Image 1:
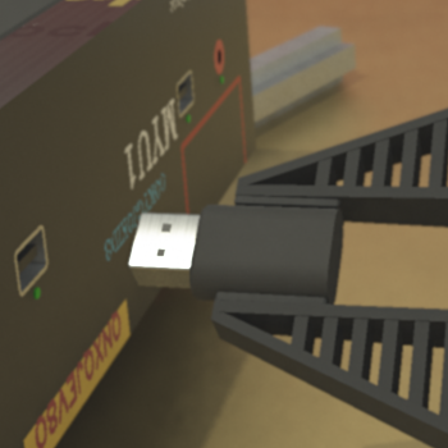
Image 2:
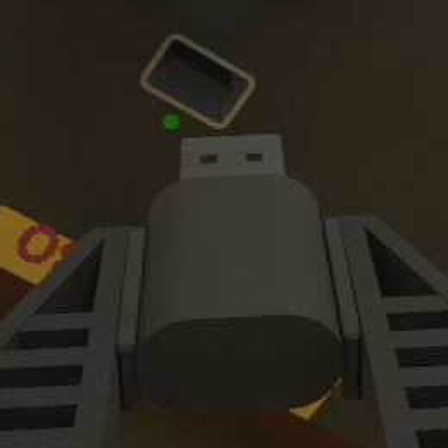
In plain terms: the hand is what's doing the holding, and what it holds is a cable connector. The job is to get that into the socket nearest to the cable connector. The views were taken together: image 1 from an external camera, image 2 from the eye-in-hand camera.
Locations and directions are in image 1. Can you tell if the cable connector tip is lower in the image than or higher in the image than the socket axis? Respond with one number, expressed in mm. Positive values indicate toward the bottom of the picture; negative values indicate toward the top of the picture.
-3
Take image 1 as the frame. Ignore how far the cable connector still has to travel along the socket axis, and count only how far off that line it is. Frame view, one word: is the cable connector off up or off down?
up
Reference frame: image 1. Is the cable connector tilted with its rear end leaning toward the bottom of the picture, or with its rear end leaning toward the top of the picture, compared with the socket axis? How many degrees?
0 degrees
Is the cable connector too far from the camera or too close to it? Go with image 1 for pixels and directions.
Too far from the camera, by 3 mm.
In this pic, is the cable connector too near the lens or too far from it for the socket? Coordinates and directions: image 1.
Too far
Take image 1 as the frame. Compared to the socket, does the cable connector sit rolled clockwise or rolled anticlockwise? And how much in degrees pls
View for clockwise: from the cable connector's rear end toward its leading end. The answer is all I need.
anticlockwise, 35 degrees
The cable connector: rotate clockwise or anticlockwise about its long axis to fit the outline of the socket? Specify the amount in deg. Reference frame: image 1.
clockwise, 35 degrees
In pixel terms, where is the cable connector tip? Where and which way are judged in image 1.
(139, 249)
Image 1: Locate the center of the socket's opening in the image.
(31, 260)
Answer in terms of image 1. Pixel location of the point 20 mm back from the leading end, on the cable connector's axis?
(251, 254)
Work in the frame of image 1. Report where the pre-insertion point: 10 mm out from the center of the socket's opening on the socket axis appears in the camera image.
(85, 262)
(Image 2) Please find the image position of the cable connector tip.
(231, 161)
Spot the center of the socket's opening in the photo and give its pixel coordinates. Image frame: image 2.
(197, 82)
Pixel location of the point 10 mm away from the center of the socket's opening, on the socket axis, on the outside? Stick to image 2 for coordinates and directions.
(197, 118)
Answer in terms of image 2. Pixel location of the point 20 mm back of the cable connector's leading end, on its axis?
(236, 266)
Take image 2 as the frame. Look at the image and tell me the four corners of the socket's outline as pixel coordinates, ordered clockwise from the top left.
(174, 37), (251, 82), (220, 125), (144, 81)
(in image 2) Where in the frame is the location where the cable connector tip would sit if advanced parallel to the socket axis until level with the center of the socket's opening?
(228, 88)
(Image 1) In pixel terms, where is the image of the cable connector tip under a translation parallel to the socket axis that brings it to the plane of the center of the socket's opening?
(39, 244)
